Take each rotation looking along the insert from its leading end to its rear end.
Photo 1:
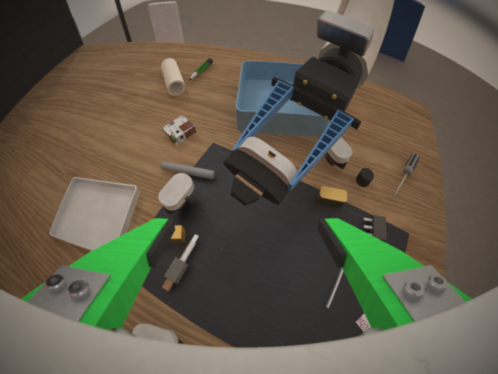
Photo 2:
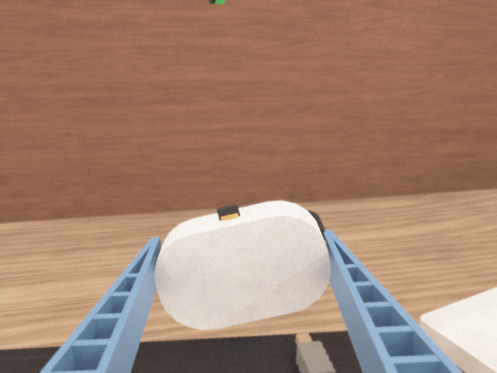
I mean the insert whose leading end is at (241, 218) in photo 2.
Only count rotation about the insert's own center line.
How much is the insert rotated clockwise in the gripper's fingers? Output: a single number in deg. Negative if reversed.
11

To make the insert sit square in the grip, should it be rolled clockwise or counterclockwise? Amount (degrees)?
counterclockwise, 11°
